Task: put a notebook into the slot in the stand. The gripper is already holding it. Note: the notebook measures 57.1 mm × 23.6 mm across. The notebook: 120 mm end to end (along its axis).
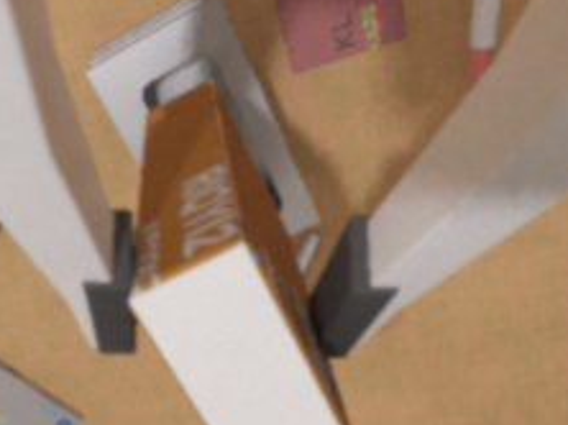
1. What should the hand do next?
It's lined up and straight, so guide it straight in.
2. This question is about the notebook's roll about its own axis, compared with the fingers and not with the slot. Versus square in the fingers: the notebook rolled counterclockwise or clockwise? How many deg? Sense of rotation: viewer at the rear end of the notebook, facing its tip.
29.6° counterclockwise
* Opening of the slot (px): [215, 152]
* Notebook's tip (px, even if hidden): [220, 181]
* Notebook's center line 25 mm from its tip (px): [225, 210]
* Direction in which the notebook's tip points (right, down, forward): [-0.03, -0.56, 0.83]
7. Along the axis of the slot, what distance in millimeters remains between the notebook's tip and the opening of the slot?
Can't tell exactly from this far: about 16 to 46 mm. A closer look would settle it.
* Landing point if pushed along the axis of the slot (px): [216, 154]
